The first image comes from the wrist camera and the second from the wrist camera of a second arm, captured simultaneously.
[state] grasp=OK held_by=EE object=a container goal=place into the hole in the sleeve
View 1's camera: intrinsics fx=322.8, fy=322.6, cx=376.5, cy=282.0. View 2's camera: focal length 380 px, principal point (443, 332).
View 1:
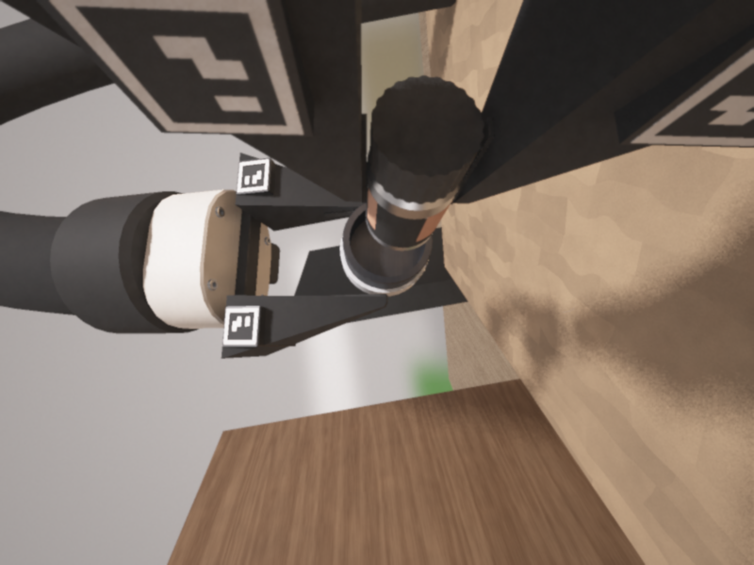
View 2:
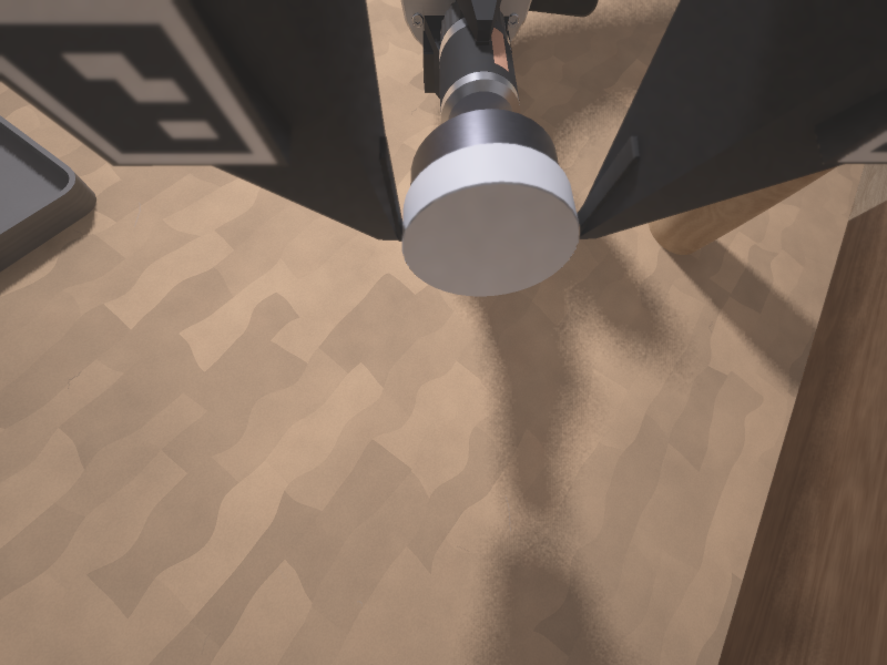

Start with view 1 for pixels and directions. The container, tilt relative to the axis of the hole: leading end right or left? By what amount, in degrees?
0.8 degrees right

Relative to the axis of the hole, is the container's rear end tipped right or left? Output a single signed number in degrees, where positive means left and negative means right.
0.8

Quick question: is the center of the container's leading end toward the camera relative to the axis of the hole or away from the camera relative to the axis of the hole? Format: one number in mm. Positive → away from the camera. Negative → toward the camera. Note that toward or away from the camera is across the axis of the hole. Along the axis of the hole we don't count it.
-0.4

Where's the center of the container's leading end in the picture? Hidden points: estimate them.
(400, 219)

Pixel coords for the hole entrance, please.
(387, 239)

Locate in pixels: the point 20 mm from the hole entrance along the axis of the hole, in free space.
(392, 221)

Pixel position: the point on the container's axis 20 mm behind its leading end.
(408, 191)

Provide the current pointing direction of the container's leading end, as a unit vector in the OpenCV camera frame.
[-0.04, 0.20, 0.98]

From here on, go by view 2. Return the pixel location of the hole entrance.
(482, 177)

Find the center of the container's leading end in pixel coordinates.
(480, 124)

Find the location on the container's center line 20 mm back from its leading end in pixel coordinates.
(476, 82)

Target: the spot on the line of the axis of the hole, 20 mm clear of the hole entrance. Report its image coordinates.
(478, 126)

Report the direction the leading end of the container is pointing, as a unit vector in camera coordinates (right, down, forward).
[0.02, 0.90, -0.43]

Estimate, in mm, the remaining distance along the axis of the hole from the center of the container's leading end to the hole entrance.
24.3 mm

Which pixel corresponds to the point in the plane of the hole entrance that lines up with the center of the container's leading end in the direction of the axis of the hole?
(485, 184)

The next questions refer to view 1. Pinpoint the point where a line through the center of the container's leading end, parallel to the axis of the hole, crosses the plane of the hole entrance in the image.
(393, 241)
